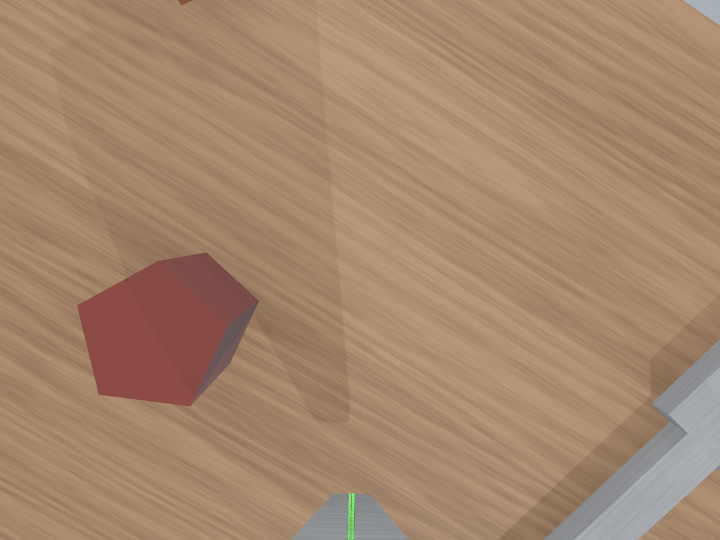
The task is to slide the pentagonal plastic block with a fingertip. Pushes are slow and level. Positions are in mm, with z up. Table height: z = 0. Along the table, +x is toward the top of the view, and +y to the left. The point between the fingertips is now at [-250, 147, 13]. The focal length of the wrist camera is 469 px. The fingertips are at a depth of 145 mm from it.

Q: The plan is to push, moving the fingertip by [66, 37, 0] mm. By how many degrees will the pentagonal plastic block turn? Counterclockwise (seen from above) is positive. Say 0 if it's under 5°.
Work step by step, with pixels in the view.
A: The push goes from [351, 500] to [225, 287].
In the view, it goes mostly up.
The center of mass is at [178, 323]. Projected to the push's height, it's at [185, 319].
The push's line passes right of the center of mass.
Pushing up, right of the center of mass, turns it counterclockwise.
Answer: 27

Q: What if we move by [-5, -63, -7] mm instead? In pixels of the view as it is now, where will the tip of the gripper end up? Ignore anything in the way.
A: [545, 503]

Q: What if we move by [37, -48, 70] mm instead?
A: [656, 536]
